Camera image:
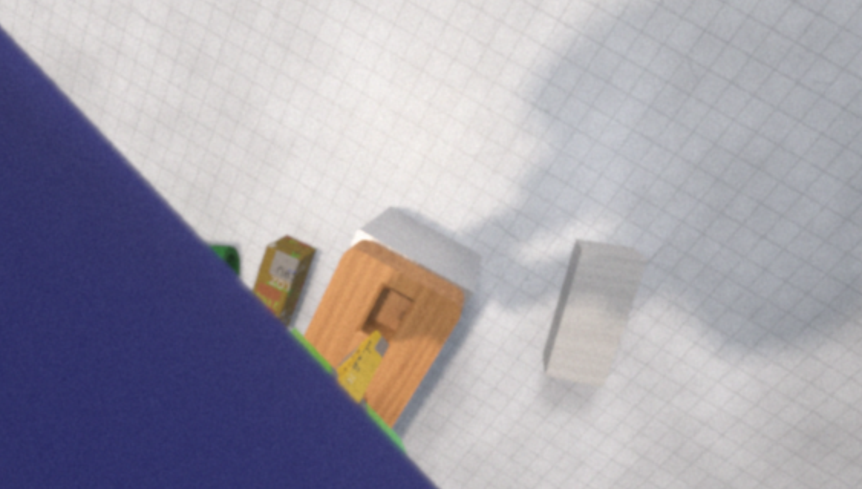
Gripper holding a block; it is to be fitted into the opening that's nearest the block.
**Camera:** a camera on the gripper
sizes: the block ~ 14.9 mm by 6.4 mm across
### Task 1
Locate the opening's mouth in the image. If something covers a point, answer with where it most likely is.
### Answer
(384, 317)
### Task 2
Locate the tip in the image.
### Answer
(366, 351)
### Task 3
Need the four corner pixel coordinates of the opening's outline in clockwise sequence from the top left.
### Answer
(382, 287), (411, 302), (386, 346), (359, 331)
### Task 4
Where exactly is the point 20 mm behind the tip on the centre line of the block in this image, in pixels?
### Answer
(355, 367)
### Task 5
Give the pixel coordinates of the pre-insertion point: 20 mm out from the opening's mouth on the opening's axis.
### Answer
(373, 335)
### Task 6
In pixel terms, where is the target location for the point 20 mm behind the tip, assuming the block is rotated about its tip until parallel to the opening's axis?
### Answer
(351, 375)
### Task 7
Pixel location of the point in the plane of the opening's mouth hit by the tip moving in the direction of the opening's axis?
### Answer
(386, 319)
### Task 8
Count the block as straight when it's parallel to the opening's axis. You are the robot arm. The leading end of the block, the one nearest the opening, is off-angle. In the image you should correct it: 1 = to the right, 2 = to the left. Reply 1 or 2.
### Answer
1
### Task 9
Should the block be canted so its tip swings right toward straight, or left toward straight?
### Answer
Right
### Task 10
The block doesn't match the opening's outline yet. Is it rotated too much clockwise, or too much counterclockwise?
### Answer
It's rotated too much clockwise.
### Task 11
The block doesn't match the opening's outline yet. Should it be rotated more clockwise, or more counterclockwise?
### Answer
It should be rotated more counterclockwise.
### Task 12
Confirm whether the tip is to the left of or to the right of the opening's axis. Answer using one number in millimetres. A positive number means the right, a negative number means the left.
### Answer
0.7
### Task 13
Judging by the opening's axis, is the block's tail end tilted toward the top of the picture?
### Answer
yes
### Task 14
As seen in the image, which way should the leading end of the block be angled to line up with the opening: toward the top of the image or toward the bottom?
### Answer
top
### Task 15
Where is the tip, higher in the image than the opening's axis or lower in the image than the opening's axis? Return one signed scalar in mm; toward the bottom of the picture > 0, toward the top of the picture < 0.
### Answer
0.6
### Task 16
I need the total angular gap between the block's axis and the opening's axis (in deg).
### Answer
8°
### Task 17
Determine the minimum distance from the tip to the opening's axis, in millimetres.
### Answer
0.9 mm
